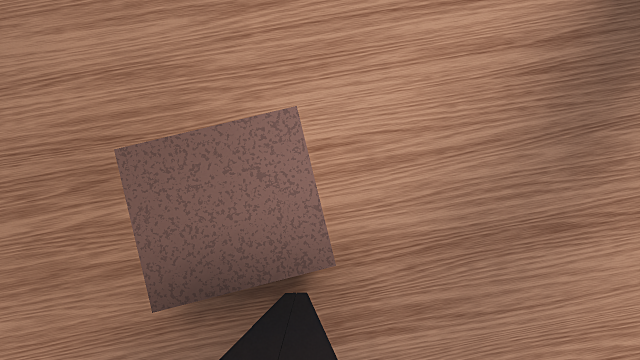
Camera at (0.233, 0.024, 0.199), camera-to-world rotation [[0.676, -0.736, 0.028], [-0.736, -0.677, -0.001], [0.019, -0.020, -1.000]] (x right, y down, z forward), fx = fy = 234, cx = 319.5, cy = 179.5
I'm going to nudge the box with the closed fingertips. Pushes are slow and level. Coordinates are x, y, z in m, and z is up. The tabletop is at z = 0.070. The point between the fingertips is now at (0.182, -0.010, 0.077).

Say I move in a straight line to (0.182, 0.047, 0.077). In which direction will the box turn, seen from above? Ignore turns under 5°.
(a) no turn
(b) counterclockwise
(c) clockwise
c
